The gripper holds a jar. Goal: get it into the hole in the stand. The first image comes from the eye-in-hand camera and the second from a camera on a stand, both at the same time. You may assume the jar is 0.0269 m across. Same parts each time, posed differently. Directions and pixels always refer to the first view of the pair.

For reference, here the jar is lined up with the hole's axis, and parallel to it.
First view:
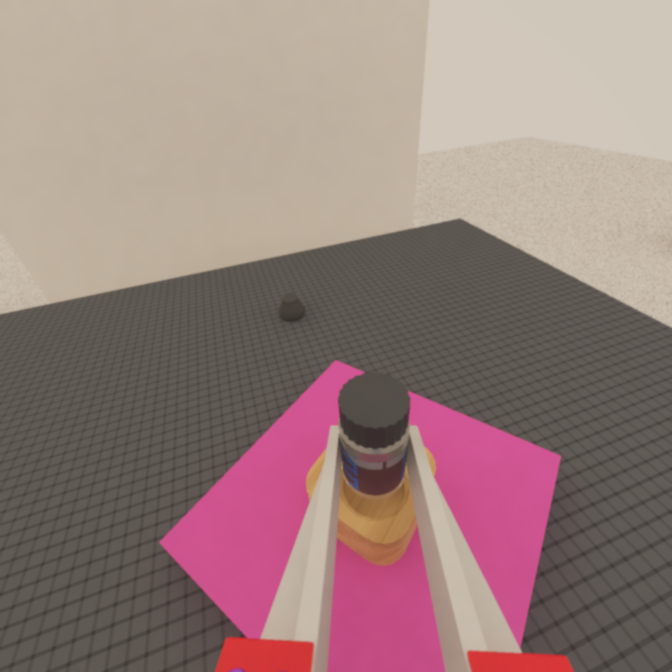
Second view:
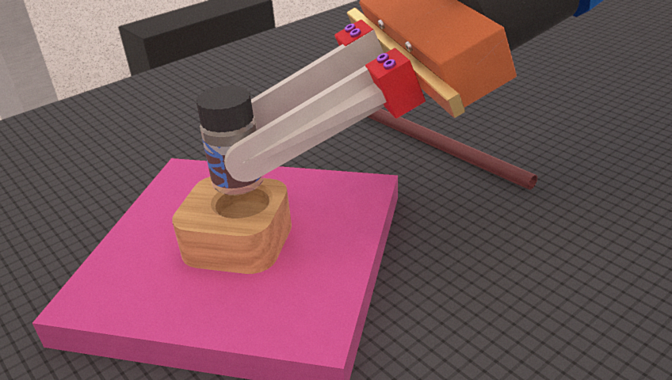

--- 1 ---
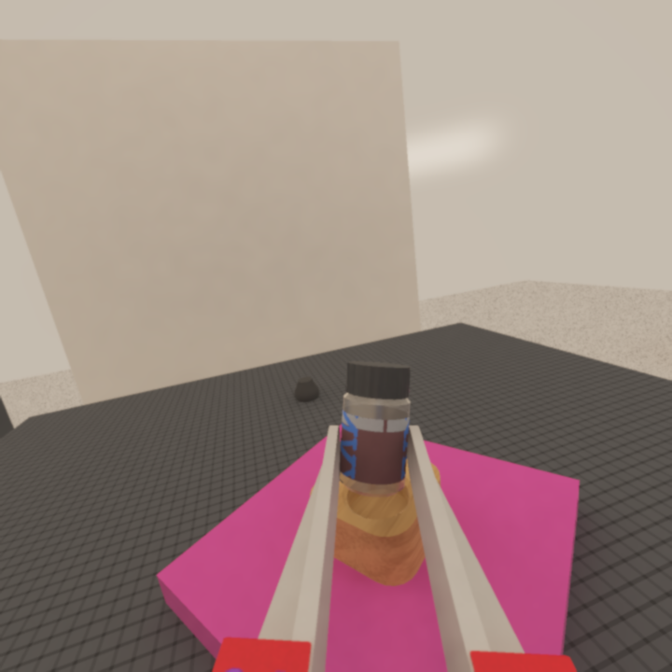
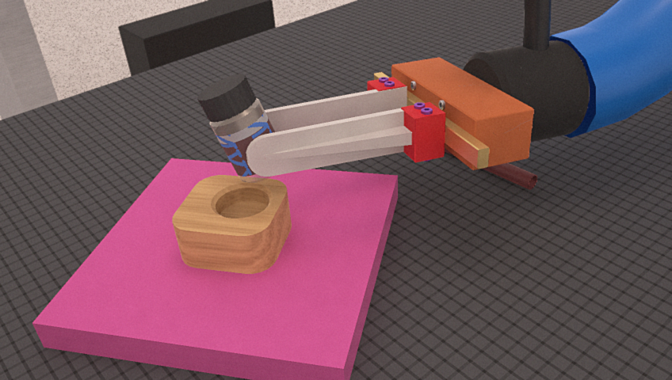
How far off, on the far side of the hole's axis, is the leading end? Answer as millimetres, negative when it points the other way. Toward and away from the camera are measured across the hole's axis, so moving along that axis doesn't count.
-14.1
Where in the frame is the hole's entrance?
(377, 491)
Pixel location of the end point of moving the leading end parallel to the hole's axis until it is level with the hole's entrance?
(375, 515)
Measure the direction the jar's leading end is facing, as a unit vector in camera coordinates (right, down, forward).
[-0.07, 1.00, -0.01]

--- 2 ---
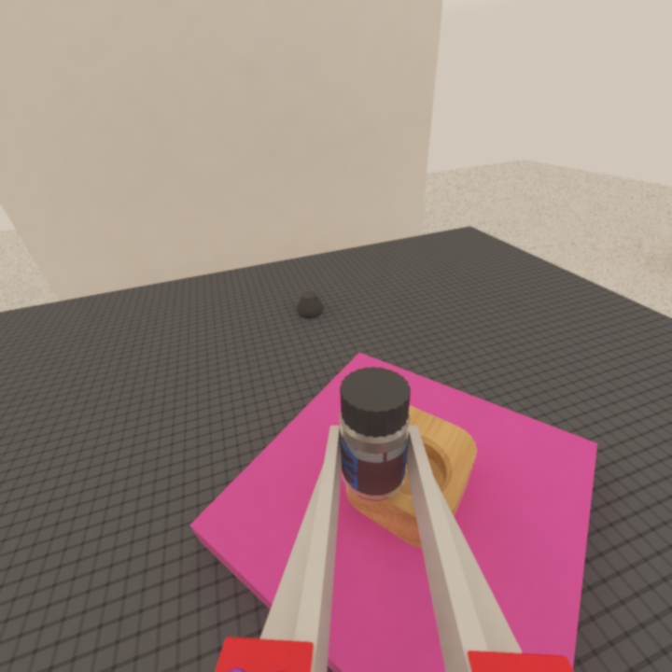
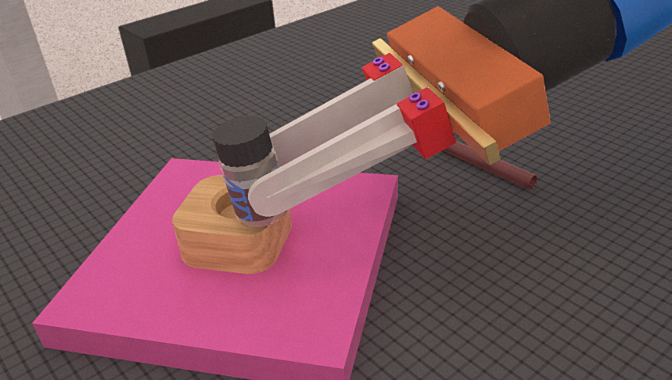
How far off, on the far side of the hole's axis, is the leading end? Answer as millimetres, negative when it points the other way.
-10.4
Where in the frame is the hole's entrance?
(414, 463)
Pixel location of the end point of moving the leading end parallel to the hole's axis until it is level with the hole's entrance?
(372, 478)
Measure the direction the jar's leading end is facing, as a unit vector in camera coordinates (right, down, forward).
[0.05, 0.86, 0.50]

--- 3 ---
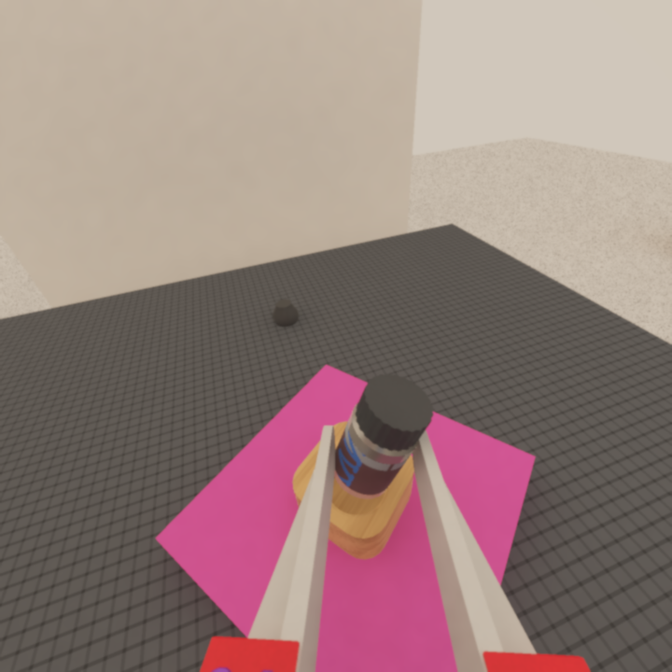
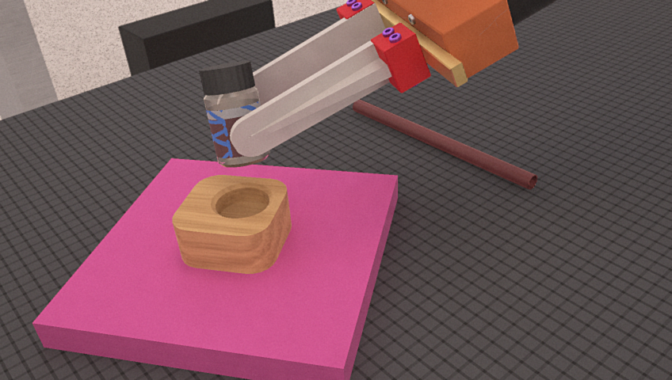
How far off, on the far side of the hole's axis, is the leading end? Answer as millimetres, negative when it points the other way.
-5.5
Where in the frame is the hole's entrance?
(355, 483)
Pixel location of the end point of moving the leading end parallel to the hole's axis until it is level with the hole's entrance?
(361, 493)
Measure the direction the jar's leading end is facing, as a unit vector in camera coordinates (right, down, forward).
[-0.23, 0.75, 0.61]
